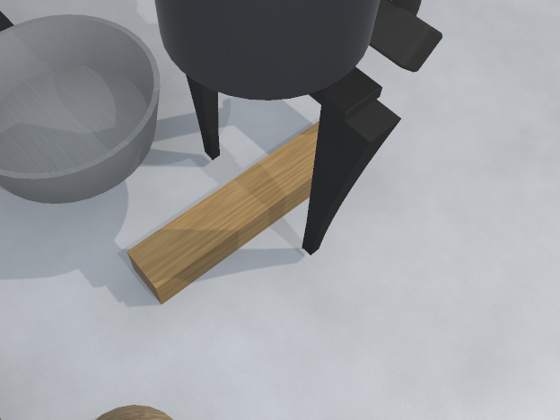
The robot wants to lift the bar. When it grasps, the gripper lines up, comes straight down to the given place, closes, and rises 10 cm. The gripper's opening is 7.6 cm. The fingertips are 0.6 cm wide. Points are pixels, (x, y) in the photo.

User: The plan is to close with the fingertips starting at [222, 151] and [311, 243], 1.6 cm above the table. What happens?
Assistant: It's held firmly, and lifts cleanly.
